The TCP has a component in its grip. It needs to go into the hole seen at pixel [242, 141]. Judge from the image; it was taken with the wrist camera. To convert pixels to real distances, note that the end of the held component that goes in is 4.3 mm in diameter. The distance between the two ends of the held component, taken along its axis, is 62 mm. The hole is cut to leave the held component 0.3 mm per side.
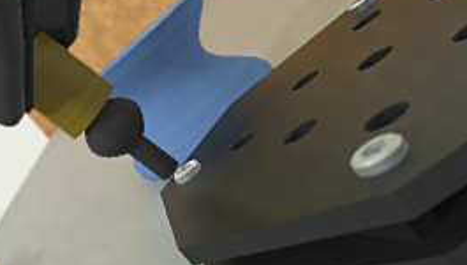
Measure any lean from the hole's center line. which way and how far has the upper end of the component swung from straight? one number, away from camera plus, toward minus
-4°
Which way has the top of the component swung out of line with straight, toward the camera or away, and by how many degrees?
Toward the camera, 4°
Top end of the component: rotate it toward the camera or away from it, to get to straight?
Away
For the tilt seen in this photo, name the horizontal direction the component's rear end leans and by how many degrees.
Left, 11°
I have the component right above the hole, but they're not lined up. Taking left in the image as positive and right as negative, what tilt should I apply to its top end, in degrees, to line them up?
-11°
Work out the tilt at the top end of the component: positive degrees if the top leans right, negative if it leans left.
-11°
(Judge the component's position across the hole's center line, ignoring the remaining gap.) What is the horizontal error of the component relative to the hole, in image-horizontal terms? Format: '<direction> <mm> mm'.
left 12.8 mm
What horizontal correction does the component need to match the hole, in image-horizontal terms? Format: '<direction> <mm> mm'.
right 12.8 mm
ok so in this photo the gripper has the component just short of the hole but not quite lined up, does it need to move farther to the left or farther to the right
farther to the right
